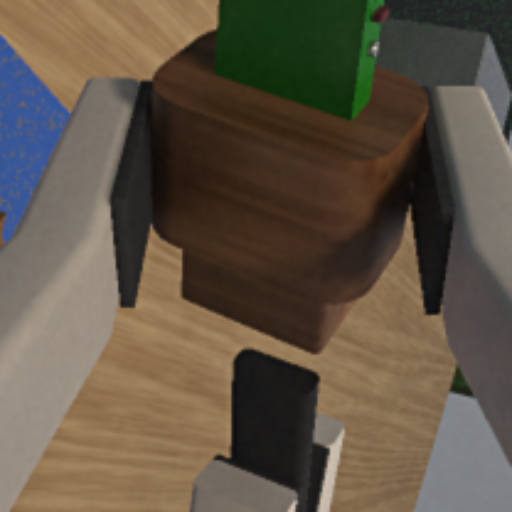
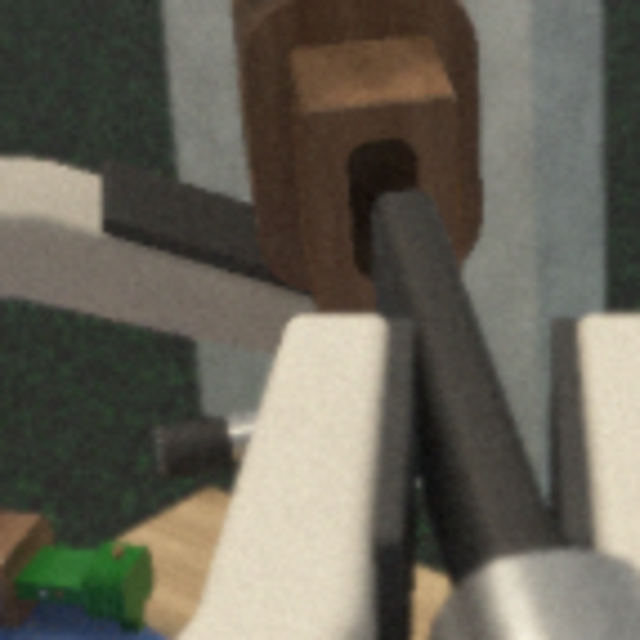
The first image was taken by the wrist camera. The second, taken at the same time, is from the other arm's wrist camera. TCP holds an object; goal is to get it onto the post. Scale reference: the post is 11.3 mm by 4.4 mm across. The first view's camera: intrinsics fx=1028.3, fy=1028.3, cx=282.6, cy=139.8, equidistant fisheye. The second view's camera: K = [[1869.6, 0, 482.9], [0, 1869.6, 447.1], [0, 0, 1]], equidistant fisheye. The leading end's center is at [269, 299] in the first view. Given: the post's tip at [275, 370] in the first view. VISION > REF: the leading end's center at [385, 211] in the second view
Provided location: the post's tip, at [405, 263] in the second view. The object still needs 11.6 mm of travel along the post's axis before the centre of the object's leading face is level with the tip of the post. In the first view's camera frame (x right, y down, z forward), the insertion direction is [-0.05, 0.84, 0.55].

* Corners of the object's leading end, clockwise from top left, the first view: [226, 246], [359, 299], [317, 358], [178, 299]
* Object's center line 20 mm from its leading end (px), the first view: [283, 165]
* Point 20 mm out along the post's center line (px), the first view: [283, 249]
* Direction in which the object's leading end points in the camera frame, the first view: [-0.08, 0.83, 0.56]
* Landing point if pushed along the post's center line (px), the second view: [407, 281]
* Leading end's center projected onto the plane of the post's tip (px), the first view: [266, 366]

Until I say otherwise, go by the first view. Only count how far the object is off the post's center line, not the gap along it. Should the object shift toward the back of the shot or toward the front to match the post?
Toward the front

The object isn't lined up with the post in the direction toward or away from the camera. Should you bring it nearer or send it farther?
Nearer

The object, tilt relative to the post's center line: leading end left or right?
Left

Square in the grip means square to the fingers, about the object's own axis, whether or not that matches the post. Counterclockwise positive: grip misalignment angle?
-26°

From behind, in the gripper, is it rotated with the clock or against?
with

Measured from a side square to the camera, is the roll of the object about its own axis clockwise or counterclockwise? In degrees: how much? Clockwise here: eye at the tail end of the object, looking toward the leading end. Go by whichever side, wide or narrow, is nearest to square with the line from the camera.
24 deg clockwise
